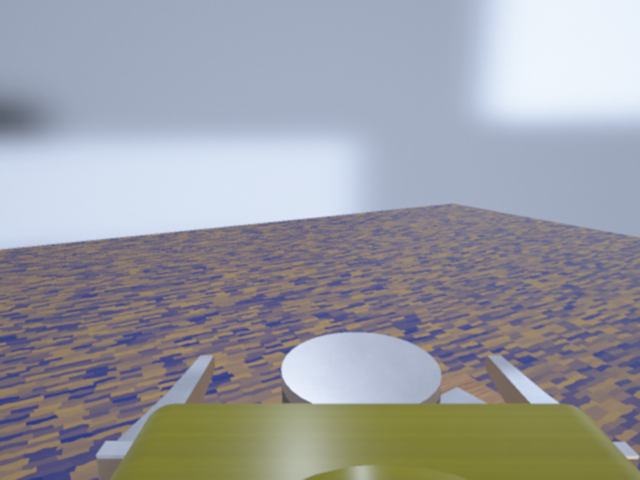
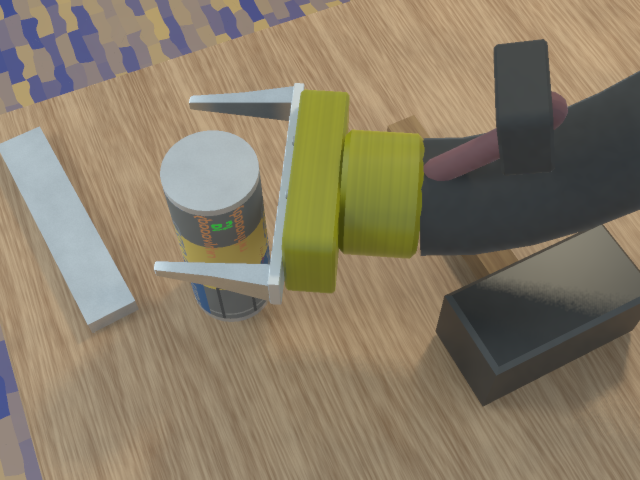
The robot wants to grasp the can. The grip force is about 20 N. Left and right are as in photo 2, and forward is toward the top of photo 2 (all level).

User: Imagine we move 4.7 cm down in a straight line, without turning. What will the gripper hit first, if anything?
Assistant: Nothing
